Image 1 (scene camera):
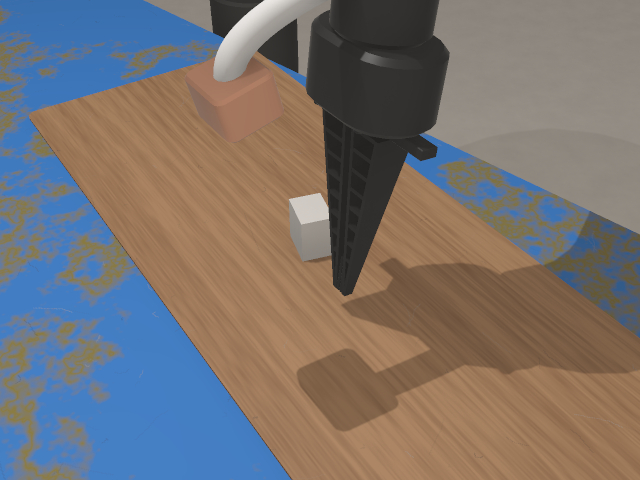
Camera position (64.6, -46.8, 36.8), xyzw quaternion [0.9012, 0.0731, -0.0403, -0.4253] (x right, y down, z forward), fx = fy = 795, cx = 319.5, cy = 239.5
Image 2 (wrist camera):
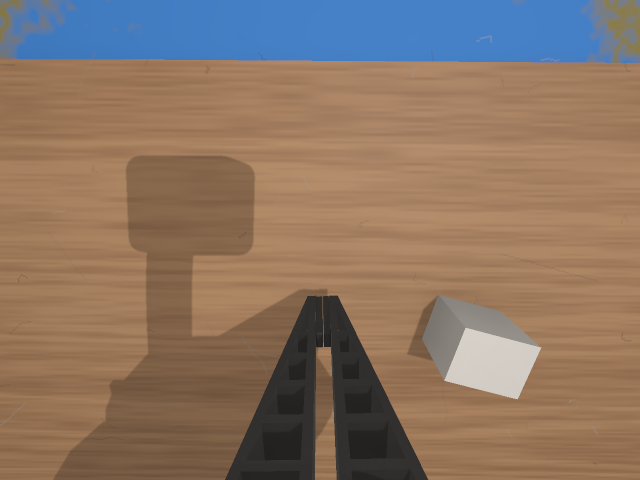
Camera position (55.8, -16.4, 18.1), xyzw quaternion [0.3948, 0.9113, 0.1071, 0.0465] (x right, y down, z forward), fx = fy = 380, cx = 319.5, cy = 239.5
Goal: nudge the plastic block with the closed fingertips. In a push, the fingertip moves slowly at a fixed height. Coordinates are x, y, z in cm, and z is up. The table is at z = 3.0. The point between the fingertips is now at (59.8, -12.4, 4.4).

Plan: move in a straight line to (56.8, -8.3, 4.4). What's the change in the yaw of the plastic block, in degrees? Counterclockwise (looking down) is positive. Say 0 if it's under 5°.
-16

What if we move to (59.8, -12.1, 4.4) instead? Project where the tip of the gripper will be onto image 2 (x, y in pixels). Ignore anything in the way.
(328, 307)
